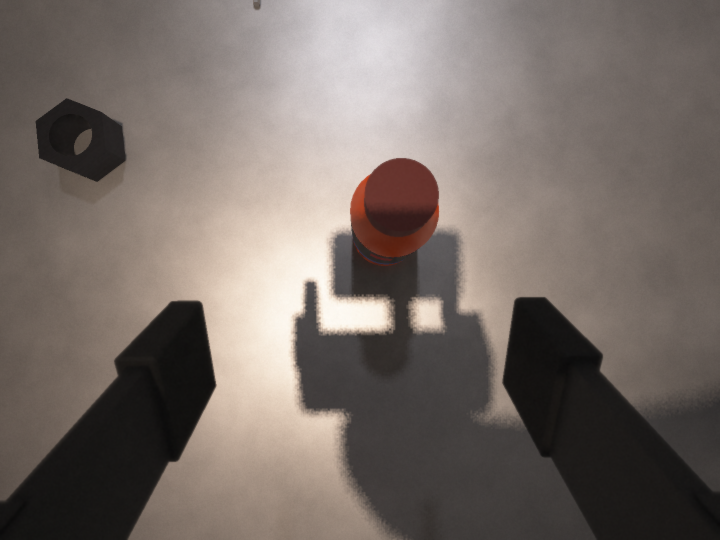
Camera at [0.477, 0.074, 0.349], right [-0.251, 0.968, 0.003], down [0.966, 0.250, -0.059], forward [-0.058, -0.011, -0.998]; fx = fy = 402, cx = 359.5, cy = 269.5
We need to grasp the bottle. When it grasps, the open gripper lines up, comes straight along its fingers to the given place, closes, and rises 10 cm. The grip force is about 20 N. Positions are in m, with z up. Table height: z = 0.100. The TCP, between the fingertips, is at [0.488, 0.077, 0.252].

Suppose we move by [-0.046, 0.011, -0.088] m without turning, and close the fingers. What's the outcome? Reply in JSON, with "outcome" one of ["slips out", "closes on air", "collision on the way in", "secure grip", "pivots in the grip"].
{"outcome": "secure grip"}

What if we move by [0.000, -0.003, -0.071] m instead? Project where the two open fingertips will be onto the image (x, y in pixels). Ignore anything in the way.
[265, 321] and [436, 319]

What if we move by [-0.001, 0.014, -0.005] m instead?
[273, 352] and [555, 349]

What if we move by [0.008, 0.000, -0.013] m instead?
[220, 368] and [482, 365]

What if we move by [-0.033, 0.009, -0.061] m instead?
[312, 249] and [491, 247]

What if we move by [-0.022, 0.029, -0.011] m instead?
[350, 287] and [612, 285]

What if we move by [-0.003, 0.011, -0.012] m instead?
[270, 340] and [533, 337]
